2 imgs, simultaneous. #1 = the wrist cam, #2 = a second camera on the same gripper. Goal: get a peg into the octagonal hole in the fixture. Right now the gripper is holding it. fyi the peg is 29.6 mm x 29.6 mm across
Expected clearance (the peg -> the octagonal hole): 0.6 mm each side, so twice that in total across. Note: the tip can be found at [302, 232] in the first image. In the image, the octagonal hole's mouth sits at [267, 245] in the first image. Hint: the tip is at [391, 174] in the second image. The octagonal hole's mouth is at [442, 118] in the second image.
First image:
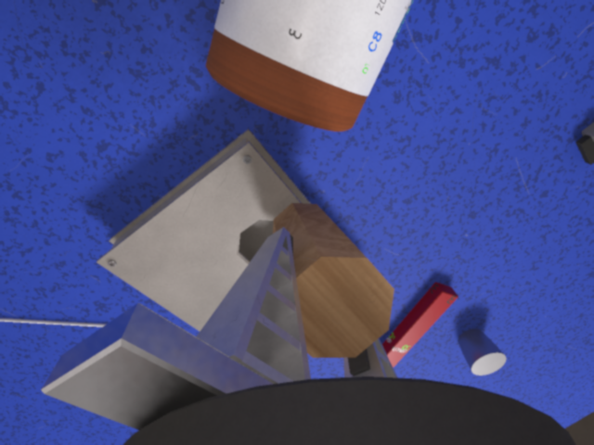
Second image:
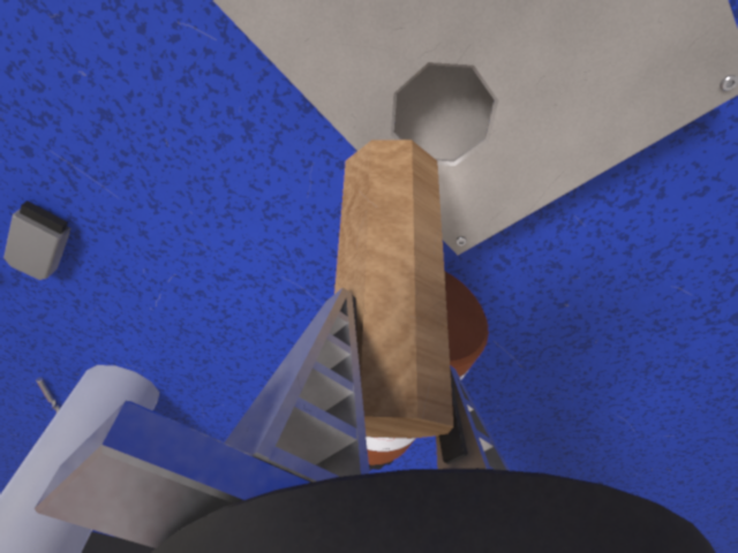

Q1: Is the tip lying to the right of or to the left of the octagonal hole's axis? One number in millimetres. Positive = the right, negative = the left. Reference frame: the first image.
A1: 19
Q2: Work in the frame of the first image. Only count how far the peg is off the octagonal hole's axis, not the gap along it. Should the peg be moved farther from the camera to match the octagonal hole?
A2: Yes
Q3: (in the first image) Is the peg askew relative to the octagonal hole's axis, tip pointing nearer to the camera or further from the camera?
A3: Further
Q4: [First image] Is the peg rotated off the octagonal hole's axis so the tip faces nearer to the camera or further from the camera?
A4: Further
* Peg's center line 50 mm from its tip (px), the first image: [319, 267]
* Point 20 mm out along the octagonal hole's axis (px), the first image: [270, 269]
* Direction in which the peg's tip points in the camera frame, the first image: [-0.11, -0.23, 0.97]
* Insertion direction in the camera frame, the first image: [-0.13, -0.53, 0.84]
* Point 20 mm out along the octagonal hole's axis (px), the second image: [444, 145]
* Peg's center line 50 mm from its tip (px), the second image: [389, 310]
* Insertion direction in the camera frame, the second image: [0.09, -0.67, 0.73]
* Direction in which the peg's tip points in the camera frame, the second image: [0.04, -0.87, 0.48]
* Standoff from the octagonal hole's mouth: 10 mm
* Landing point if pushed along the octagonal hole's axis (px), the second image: [392, 160]
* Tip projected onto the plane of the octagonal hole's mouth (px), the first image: [299, 222]
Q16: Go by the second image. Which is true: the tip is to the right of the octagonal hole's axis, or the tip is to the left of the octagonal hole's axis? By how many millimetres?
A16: Left, 16 mm
